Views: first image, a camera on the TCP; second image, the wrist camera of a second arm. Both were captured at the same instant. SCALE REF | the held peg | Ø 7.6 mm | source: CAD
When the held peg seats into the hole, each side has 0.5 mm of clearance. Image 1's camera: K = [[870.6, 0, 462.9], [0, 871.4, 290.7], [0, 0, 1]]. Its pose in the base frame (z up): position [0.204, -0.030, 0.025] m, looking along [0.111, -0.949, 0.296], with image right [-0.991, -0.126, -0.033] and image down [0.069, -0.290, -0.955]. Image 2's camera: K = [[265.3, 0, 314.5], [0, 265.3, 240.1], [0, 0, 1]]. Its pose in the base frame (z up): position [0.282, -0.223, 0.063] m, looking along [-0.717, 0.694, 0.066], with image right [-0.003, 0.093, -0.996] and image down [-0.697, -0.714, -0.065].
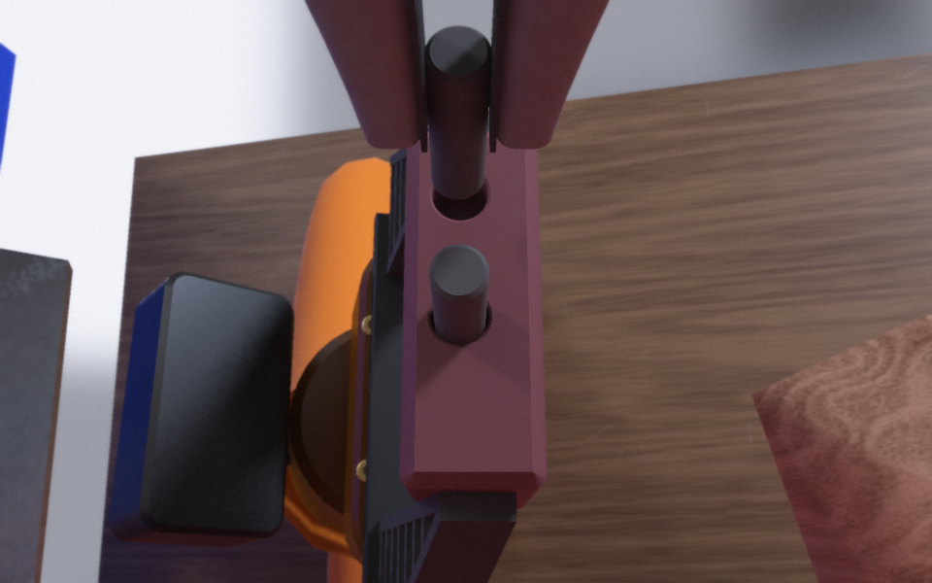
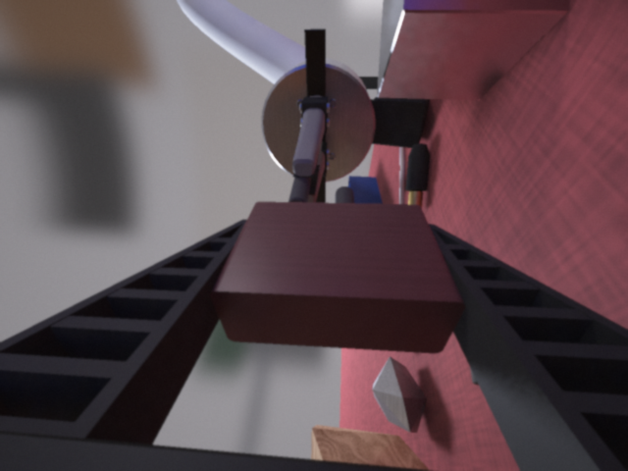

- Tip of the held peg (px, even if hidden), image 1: [457, 177]
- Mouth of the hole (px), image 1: [460, 193]
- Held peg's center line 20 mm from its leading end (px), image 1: [458, 102]
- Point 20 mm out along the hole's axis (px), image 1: [459, 130]
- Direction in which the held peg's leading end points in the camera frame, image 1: [-0.01, 0.34, 0.94]
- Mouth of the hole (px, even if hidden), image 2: [290, 219]
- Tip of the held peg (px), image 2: [297, 206]
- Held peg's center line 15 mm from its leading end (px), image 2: [300, 188]
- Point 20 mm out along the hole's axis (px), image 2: [297, 192]
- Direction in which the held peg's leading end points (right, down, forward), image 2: [-0.05, 0.62, -0.79]
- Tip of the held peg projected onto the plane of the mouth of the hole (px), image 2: [294, 218]
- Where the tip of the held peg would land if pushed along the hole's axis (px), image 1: [458, 201]

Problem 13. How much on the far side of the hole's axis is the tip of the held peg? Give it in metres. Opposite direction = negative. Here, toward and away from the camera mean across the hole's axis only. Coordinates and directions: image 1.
-0.001

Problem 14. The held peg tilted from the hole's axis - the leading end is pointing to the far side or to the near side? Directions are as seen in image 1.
Near side

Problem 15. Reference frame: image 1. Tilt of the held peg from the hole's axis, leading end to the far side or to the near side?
Near side

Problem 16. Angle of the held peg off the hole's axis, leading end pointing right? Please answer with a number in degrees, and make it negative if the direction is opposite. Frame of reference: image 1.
-0.5

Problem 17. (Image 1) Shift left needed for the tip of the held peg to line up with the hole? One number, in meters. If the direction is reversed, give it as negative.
0.000
